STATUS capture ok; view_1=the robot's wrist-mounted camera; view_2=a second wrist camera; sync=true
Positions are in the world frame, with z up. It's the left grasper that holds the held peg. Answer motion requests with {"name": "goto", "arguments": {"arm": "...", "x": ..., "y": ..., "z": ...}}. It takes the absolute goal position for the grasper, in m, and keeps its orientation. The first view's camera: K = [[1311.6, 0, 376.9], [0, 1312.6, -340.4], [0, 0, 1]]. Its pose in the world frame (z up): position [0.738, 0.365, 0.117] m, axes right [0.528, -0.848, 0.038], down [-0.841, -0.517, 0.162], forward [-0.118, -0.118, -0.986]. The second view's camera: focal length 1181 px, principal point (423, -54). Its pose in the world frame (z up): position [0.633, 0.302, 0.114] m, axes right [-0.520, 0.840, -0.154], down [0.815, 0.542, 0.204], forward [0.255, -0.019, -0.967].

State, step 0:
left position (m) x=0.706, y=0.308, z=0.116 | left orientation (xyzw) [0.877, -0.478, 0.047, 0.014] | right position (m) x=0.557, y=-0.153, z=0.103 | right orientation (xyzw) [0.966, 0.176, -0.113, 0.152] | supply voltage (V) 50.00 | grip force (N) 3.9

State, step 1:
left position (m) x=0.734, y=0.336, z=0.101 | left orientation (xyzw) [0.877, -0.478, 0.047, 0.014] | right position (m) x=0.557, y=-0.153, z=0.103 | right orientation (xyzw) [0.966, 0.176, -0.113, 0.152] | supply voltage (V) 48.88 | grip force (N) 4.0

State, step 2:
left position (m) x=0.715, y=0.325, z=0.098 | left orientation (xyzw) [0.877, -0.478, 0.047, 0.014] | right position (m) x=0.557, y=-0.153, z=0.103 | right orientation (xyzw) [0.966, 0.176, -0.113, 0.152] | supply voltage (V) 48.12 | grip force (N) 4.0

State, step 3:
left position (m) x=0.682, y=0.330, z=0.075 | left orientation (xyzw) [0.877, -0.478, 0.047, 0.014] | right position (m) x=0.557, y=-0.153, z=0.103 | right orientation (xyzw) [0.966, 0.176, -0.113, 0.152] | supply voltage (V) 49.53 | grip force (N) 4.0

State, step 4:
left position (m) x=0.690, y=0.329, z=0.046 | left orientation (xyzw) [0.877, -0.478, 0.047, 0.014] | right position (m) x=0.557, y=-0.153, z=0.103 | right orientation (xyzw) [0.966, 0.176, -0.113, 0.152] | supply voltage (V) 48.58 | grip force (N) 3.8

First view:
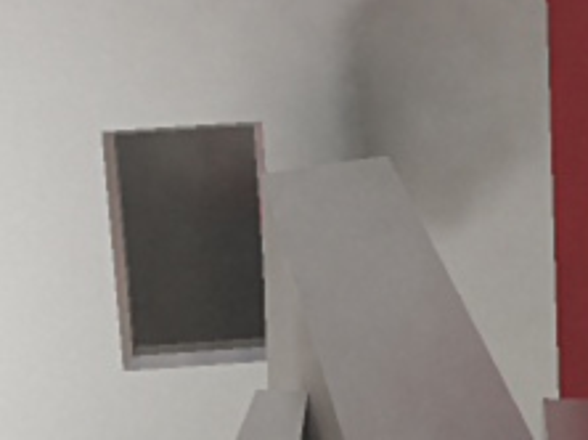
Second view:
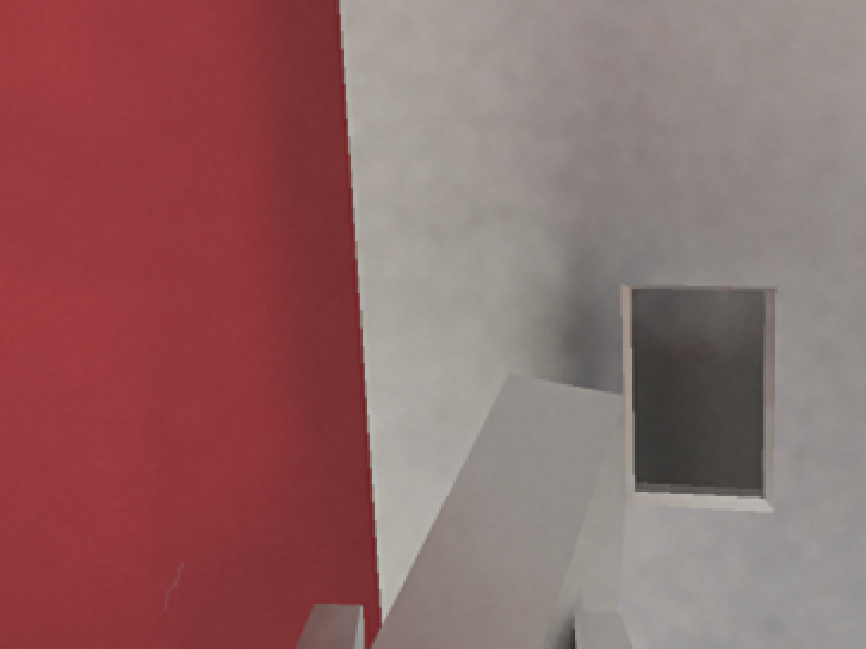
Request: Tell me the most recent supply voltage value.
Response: 48.58 V
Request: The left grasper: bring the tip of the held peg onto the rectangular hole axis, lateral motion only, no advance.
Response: {"name": "goto", "arguments": {"arm": "left", "x": 0.682, "y": 0.337, "z": 0.046}}
